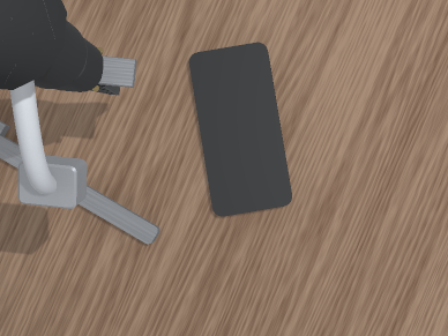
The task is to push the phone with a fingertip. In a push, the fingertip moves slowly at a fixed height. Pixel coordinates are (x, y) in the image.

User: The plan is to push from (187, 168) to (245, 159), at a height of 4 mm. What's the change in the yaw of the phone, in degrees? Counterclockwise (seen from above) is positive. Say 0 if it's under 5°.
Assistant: 24
